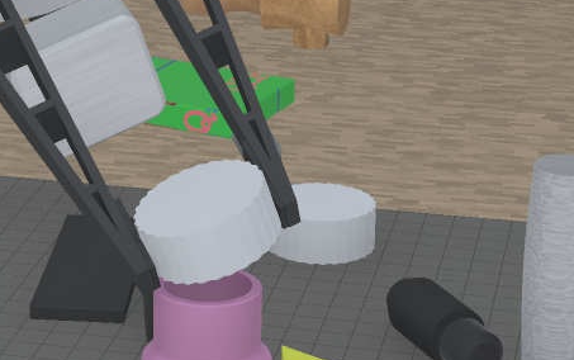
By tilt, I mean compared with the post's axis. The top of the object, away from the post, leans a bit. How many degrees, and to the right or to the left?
19° to the left

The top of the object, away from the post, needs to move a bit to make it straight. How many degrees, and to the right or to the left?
19° to the right

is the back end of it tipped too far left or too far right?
left

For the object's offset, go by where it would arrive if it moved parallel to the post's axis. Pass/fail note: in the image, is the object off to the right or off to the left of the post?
Off to the right

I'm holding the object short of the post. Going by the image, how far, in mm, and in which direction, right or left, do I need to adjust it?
2.0 mm, left

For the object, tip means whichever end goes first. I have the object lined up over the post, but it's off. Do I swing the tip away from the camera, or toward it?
Toward the camera.

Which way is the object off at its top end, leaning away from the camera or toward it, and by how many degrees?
Toward the camera, 10°

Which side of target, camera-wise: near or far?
Far.

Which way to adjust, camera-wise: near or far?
Near.
